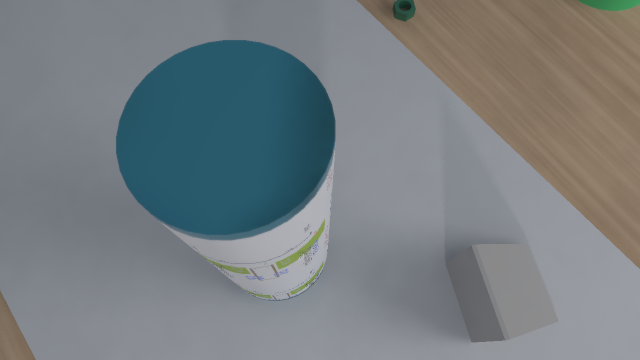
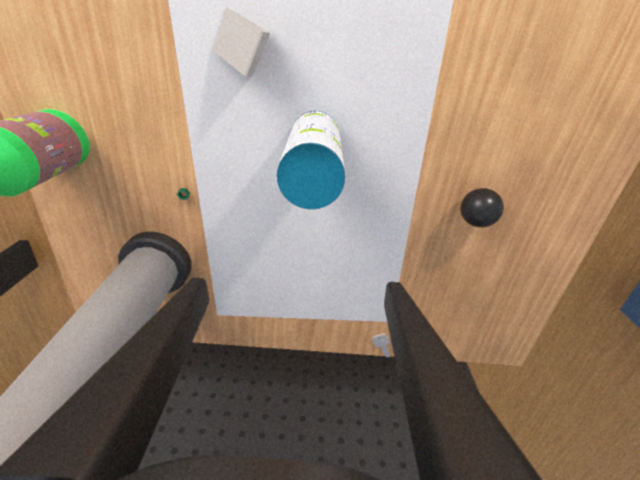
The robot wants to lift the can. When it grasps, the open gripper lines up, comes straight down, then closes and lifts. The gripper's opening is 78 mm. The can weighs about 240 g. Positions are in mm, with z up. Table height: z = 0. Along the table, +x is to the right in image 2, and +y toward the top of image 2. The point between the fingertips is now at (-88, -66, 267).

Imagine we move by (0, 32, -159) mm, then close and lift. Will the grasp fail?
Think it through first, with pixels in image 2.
Open fingertips: (261, 130) and (359, 132)
Their height above the table: 108 mm
Way in: clear.
The fingers overlap it by 26 mm from their tips.
They only catch its edge, so the first finger pushes it aside.
Answer: Yes

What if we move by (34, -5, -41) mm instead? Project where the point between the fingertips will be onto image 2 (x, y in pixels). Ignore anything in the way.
(364, 252)

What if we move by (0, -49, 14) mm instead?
(297, 391)

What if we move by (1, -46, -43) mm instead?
(305, 306)

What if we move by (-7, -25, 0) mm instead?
(282, 332)

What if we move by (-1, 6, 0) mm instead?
(293, 281)

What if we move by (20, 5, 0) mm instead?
(342, 282)

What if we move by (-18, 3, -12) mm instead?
(259, 270)

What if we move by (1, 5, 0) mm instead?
(297, 282)
